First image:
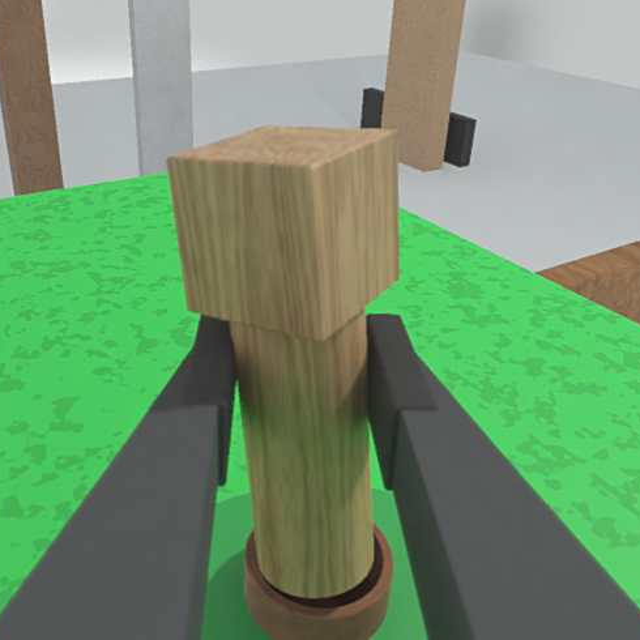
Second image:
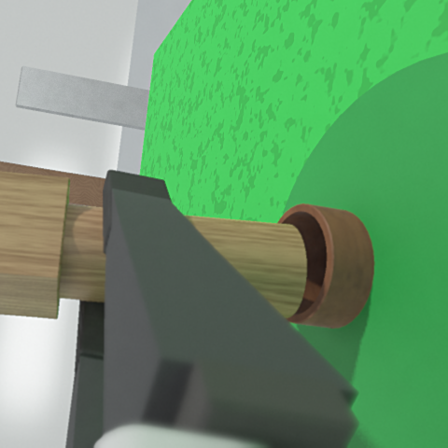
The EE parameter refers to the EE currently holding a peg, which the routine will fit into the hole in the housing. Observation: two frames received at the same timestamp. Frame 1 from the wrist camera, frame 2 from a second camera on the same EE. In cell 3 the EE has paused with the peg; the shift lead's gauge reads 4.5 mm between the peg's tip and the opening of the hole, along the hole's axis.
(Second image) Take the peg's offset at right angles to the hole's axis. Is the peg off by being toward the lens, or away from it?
Toward the lens, 2.8 mm.

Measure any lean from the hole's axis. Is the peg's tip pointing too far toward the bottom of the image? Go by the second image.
No

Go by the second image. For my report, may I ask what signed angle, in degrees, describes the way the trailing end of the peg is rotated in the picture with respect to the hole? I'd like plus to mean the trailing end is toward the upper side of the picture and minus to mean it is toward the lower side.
-3°

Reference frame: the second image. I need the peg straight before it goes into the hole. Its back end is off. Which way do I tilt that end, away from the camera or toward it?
Toward the camera.

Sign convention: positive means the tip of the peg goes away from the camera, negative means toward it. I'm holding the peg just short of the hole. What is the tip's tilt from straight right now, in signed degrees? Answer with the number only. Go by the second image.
-8
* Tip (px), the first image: (315, 552)
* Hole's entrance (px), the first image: (318, 552)
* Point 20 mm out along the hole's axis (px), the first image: (323, 495)
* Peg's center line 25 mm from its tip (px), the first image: (308, 471)
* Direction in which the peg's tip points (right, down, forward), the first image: [0.09, 0.92, 0.38]
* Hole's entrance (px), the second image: (294, 262)
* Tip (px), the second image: (285, 270)
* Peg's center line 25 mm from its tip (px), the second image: (208, 263)
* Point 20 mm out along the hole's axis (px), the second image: (237, 253)
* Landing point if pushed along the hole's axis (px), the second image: (298, 272)
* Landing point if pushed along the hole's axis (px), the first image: (314, 564)
